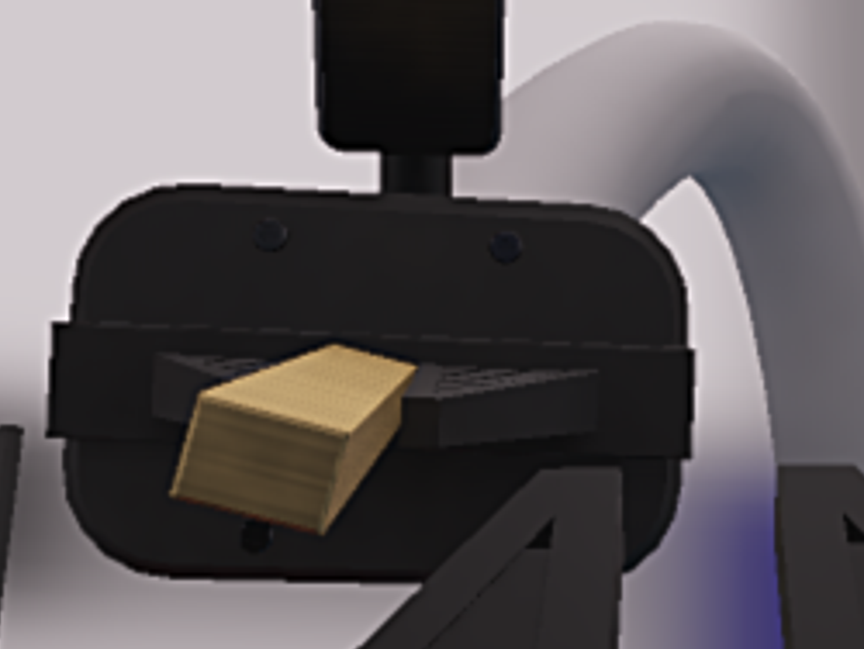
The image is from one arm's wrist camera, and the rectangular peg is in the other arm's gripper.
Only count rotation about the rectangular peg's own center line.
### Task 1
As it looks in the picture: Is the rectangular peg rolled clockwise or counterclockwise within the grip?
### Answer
clockwise
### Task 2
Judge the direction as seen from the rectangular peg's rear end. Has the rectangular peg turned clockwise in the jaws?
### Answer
no
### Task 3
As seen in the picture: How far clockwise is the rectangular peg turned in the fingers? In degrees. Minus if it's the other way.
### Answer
+12.8
